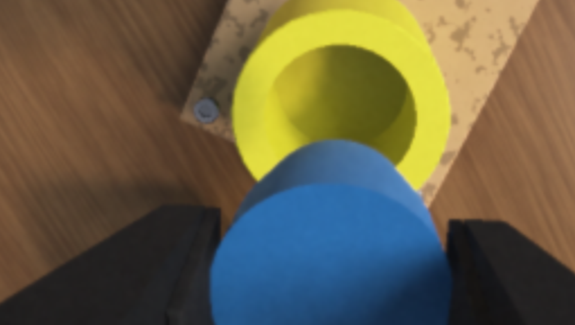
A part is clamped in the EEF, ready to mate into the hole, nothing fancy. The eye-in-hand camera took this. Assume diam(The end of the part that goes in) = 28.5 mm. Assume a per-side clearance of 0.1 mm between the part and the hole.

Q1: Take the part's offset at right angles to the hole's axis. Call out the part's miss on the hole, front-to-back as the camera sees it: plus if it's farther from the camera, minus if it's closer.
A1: +5.0 mm
